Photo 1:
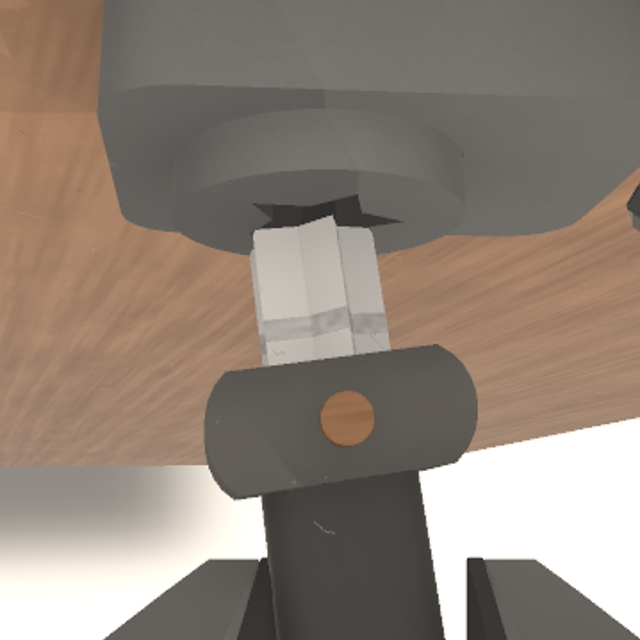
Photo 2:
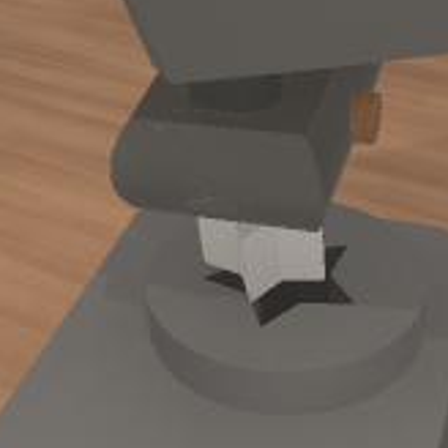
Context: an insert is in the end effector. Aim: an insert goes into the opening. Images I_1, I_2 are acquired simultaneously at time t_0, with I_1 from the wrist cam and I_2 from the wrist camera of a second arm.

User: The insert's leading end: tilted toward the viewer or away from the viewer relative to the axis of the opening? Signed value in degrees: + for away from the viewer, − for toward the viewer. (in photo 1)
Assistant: -2
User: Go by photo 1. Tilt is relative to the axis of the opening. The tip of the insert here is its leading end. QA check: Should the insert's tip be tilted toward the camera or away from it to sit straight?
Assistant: The tip should be tilted 2° away from the camera.
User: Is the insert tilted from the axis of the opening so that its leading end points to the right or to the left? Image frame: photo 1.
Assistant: Left
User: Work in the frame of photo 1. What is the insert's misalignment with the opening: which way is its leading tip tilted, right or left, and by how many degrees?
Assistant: Left, 7 degrees
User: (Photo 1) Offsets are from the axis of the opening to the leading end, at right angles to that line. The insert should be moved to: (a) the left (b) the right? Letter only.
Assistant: b
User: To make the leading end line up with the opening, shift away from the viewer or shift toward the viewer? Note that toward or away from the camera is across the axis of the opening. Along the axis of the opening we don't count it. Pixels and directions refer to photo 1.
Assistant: Toward
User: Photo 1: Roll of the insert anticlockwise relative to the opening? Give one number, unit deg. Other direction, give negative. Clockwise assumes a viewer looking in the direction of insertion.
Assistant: 0
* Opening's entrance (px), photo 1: (320, 220)
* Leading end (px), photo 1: (305, 234)
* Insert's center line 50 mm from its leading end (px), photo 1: (358, 620)
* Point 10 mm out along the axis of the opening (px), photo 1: (321, 292)
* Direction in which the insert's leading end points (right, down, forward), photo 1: [-0.15, -0.95, 0.29]
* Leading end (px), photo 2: (269, 258)
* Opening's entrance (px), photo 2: (284, 275)
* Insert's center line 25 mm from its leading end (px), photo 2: (254, 118)
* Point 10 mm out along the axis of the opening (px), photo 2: (283, 218)
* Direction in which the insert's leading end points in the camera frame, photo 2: [0.15, 0.74, 0.66]
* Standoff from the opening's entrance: 1 mm
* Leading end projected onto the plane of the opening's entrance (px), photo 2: (269, 265)
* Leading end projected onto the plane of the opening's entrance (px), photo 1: (305, 226)
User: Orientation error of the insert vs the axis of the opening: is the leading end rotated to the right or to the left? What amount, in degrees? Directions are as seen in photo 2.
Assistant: Right, 3 deg
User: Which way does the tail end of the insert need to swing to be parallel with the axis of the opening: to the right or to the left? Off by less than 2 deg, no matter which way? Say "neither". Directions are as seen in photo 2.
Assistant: Right
